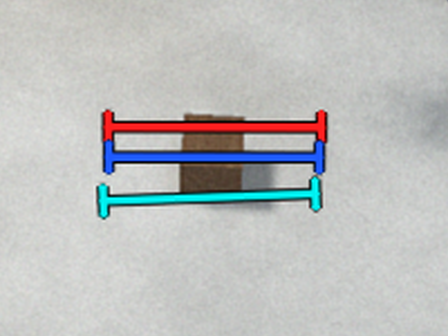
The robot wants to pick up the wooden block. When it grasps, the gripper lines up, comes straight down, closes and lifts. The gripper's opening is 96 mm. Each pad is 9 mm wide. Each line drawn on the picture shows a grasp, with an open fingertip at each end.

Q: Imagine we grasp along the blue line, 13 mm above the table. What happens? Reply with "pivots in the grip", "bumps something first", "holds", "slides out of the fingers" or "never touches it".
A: holds
